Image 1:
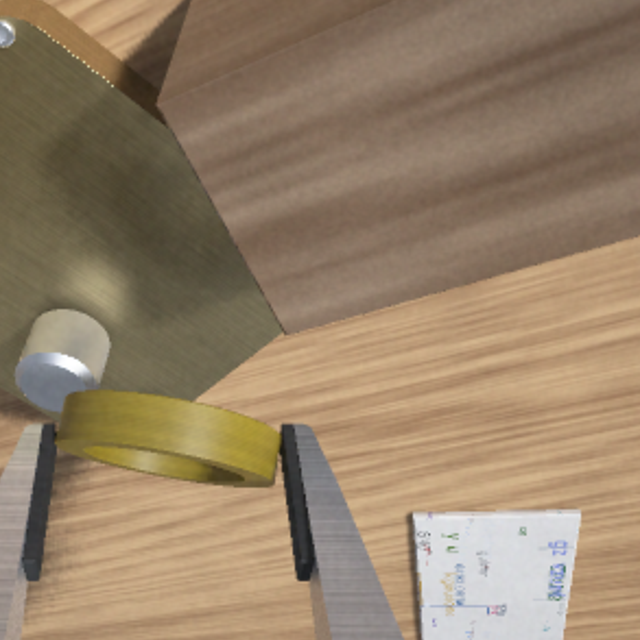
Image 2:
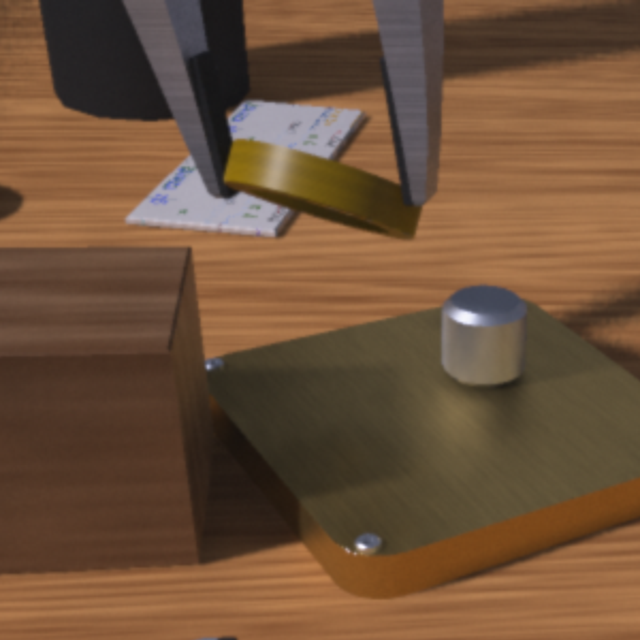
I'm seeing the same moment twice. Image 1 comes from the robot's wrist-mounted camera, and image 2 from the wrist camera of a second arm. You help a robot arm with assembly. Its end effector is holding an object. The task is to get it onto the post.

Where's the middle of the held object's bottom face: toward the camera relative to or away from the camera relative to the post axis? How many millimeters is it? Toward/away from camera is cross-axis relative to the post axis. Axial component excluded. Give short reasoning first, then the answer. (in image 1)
Image 1: leading end at x=172, y=419, post at x=53, y=388
Image 2: leading end at x=320, y=211, post at x=485, y=299
Let g be the gap along the axis, d the offset away from image 1's camera, and s the offset to the right in image 1
s ≈ 27.0 mm
In image 1 it looks -1.7 mm out along the axis: 0.75 g + 0.66 d - 0.06 s = -1.7
In image 2 it looks -38.0 mm across the axis (right is positive): 0.58 d - 0.81 s = -38.0
Solving: g = 24.4 mm, d = -27.8 mm
Final answer: toward, 27.8 mm

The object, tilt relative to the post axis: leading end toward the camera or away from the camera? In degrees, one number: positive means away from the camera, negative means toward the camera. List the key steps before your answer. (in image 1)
If it were straight, the object would be seen about 49° from end-on
It's seen about 80° from end-on
Its back end leans 80 - 49 = 31° away from the camera, so its leading end points toward the camera
Final answer: -31
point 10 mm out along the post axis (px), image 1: x=43, y=418
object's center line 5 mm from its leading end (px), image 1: x=167, y=443
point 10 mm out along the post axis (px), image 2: x=485, y=261
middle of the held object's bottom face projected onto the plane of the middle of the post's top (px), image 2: x=325, y=307
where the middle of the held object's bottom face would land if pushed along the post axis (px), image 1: x=187, y=339

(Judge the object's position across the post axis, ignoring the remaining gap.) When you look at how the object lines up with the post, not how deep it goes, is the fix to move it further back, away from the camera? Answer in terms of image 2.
Yes

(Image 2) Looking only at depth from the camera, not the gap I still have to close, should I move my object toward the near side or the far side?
Toward the far side.
